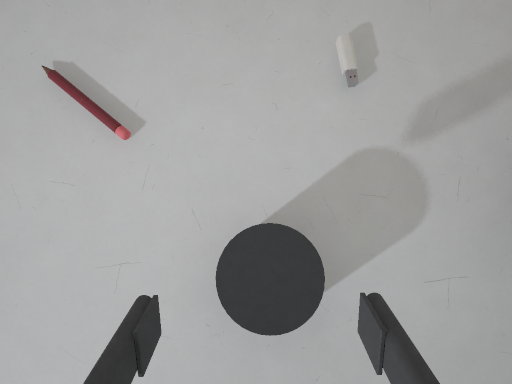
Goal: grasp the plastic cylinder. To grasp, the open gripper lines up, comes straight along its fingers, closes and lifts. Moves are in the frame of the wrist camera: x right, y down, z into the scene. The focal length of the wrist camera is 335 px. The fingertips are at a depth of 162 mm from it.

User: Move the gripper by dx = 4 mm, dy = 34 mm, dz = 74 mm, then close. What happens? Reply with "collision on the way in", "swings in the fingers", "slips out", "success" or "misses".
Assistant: slips out

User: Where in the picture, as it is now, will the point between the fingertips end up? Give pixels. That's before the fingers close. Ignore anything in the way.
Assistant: (263, 323)
